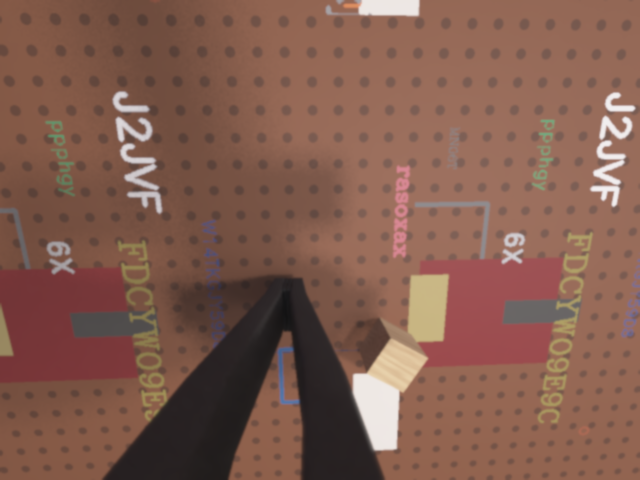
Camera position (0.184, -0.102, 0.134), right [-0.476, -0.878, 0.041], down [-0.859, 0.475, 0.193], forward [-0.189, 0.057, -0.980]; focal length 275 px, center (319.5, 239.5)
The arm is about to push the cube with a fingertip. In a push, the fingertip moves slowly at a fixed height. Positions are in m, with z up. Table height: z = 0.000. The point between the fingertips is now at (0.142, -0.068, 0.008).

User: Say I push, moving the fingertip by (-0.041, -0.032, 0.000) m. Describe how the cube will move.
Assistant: It slides, and turns clockwise by about 15° (seen from above).

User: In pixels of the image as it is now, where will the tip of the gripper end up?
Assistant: (383, 333)

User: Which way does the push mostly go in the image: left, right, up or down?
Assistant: right

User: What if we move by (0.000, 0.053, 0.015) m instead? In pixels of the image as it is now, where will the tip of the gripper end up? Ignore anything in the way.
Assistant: (182, 365)

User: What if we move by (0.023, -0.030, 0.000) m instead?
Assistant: (321, 227)

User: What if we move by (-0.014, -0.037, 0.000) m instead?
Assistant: (368, 285)
